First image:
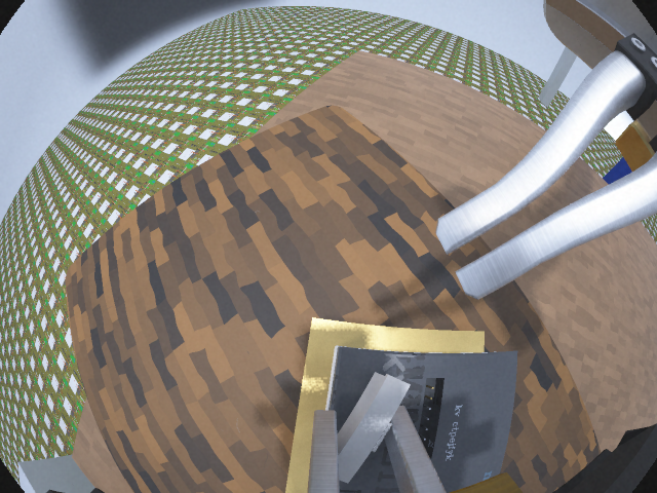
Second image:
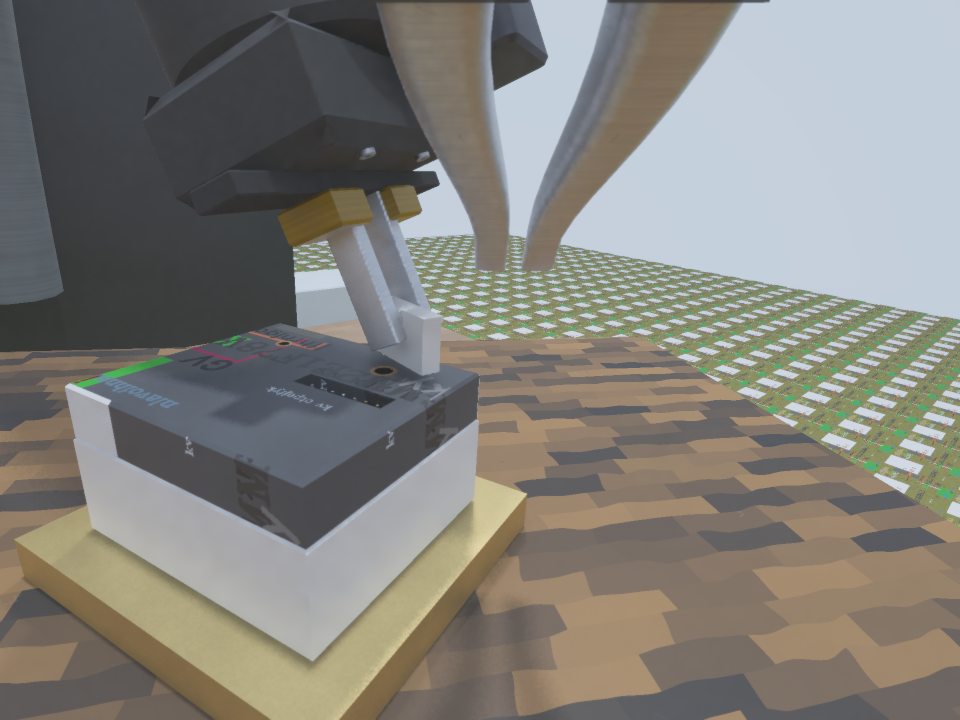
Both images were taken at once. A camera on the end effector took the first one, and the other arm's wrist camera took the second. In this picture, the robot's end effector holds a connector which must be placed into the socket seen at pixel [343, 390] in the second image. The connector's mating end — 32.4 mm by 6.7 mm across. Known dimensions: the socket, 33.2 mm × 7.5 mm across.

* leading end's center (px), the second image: (402, 359)
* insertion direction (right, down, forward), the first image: [0.00, 0.41, 0.91]
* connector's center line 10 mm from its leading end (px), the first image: (364, 424)

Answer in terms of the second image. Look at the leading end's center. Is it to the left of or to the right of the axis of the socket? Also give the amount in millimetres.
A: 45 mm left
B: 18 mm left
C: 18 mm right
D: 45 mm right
C

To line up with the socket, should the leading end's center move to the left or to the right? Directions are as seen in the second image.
left
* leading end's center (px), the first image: (360, 416)
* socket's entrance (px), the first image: (429, 420)

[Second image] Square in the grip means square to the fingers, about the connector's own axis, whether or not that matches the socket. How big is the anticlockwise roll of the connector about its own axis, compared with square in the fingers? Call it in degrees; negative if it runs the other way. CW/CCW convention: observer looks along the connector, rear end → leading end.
-30
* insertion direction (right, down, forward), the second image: [-0.05, 0.94, 0.33]
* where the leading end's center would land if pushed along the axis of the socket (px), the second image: (402, 365)

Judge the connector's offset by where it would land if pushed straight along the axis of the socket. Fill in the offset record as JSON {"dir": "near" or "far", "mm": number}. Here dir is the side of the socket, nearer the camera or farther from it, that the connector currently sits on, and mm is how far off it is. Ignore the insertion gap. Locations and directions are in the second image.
{"dir": "far", "mm": 19}

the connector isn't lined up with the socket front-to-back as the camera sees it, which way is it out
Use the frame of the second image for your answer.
back, away from the camera
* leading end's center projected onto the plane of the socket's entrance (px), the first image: (359, 414)

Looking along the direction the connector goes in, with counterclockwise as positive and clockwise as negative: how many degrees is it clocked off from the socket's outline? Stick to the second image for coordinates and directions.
-22°

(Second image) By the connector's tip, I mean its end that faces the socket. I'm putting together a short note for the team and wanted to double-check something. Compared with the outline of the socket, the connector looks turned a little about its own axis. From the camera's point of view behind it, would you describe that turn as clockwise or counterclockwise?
Clockwise
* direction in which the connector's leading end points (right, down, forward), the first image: [0.00, 0.41, 0.91]
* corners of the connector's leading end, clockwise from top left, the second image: (369, 346), (386, 343), (439, 372), (421, 376)

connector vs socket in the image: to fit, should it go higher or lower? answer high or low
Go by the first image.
low

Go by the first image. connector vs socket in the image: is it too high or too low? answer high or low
high
